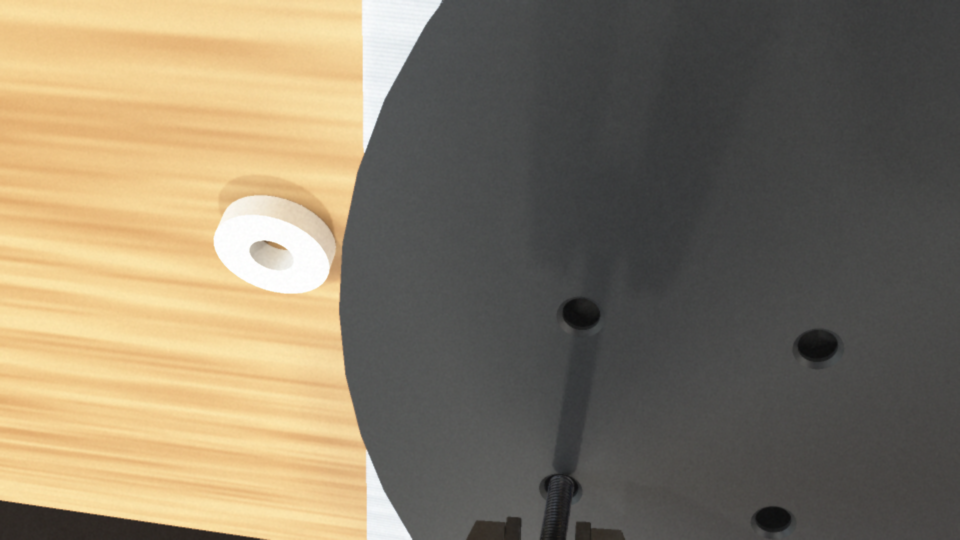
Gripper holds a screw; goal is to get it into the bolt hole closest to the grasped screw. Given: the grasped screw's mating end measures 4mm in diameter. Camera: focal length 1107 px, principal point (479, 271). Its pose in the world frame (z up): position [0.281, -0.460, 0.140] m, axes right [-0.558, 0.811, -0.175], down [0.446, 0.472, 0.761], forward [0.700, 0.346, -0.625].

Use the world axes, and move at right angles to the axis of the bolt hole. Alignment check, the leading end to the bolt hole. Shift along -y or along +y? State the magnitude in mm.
1 mm +y
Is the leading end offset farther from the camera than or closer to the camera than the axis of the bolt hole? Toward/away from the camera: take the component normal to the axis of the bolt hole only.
closer
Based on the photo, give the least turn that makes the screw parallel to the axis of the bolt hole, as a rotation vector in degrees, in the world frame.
[0, 0, 0]
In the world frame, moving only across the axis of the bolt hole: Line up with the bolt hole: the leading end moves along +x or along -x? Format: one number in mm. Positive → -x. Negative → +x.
-2
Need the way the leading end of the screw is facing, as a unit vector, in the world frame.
[0.26, 0.19, -0.95]
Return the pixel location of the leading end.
(561, 483)
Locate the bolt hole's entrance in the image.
(560, 490)
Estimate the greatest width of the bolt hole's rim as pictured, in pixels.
35
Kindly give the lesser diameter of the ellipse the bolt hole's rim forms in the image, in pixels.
26
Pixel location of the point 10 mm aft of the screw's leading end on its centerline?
(554, 528)
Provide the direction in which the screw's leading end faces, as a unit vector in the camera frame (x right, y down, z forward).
[0.17, -0.51, 0.84]
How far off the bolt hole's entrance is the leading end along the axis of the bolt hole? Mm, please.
1 mm
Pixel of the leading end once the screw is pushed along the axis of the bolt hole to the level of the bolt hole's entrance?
(562, 478)
